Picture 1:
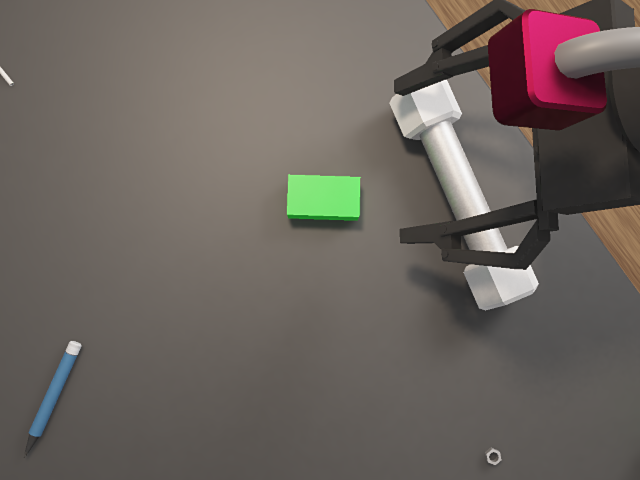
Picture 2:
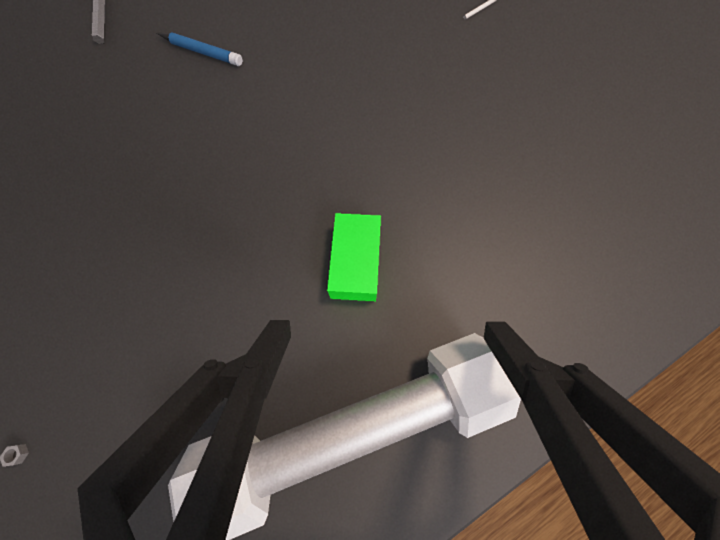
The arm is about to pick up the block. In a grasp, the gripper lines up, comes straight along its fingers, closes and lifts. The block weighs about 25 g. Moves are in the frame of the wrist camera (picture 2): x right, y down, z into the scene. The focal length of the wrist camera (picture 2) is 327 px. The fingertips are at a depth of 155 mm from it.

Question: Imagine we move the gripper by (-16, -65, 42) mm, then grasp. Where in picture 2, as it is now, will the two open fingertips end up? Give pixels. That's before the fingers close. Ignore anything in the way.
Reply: (279, 208) and (431, 208)

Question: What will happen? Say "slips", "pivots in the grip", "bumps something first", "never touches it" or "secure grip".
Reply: never touches it

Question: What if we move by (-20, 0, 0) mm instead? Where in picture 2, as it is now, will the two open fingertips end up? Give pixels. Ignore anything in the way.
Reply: (248, 329) and (442, 330)

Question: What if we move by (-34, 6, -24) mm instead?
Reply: (193, 354) and (422, 356)

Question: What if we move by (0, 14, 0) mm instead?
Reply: (290, 358) and (484, 360)

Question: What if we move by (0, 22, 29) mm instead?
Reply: (301, 359) and (464, 360)

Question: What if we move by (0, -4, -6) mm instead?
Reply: (287, 322) and (489, 323)

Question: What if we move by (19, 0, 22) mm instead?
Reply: (334, 321) and (504, 322)

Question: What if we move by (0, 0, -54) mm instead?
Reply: (254, 359) and (550, 362)
